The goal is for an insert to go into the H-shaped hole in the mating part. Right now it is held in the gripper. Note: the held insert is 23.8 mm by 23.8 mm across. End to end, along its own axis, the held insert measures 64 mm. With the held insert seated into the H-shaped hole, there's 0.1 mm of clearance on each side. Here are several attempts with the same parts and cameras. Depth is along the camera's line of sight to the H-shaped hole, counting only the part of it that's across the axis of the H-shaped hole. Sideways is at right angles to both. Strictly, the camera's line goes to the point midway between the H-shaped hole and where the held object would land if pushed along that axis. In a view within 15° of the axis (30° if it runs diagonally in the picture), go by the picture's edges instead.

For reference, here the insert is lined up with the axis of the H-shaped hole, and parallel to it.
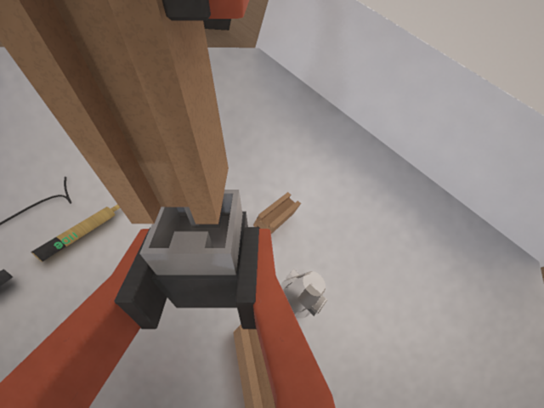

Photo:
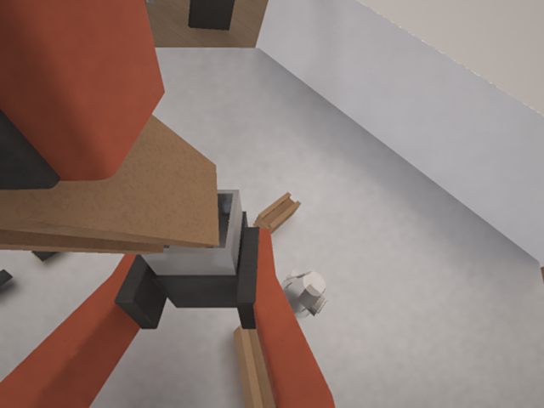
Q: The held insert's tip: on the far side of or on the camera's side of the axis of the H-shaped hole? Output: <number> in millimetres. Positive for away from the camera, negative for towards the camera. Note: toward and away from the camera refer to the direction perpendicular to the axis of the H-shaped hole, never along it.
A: -4.5
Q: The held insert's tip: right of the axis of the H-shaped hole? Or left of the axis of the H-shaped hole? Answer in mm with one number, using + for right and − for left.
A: -2.4
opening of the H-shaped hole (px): (194, 217)
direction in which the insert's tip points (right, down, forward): [0.25, 0.22, 0.94]

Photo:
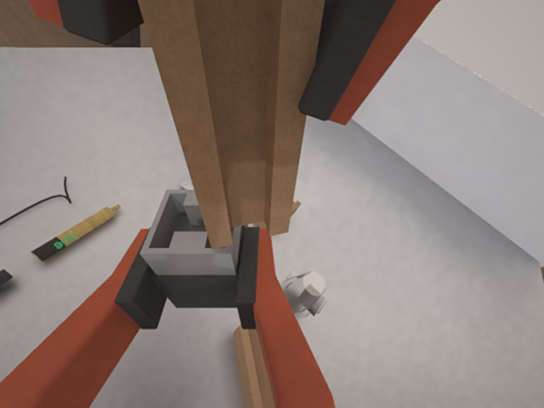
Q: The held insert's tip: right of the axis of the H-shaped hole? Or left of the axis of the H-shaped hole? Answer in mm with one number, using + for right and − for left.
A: 16.2
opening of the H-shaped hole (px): (194, 217)
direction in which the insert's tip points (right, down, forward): [-0.04, 0.65, 0.76]

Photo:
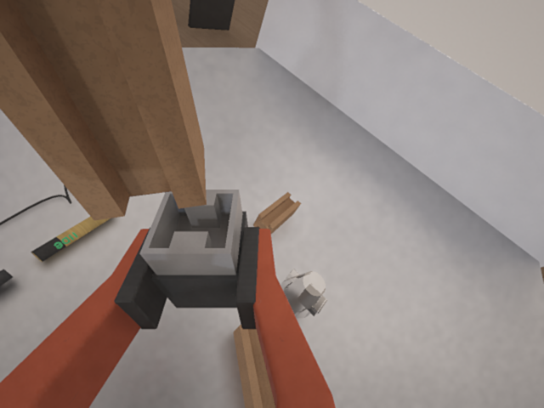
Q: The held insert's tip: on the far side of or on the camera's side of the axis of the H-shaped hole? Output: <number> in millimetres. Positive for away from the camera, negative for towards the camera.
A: -3.9
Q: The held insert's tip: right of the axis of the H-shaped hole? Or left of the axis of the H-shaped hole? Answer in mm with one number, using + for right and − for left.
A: -5.2
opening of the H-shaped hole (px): (194, 217)
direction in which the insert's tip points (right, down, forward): [-0.02, 0.68, 0.73]

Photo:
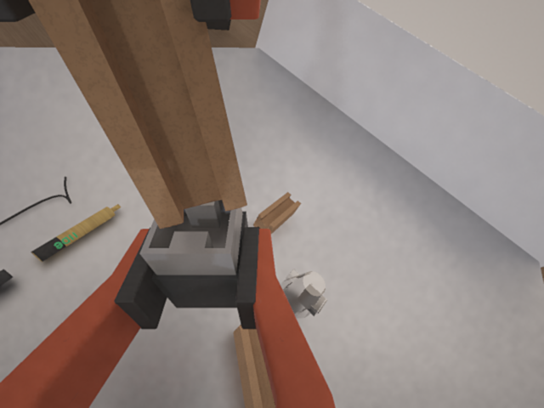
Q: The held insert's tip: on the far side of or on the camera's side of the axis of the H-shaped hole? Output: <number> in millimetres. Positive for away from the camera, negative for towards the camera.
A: -2.4
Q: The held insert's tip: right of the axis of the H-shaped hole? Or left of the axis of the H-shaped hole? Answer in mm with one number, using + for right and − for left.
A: 4.9
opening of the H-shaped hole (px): (194, 217)
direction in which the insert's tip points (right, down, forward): [0.11, 0.77, 0.63]

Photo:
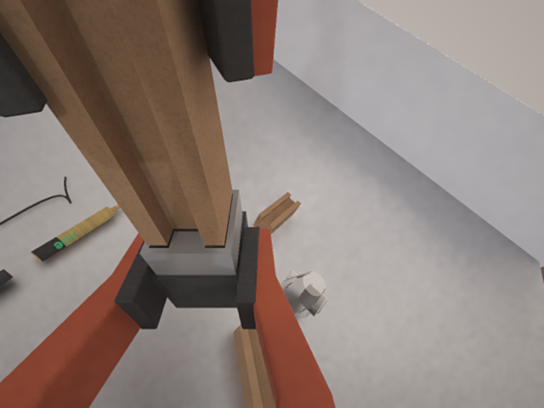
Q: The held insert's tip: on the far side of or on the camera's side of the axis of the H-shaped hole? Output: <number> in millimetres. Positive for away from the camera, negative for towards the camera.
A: 0.1
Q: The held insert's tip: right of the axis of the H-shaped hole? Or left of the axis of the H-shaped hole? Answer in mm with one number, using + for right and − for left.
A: 0.0
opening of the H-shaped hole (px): (194, 217)
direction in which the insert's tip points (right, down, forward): [0.00, 0.67, 0.74]
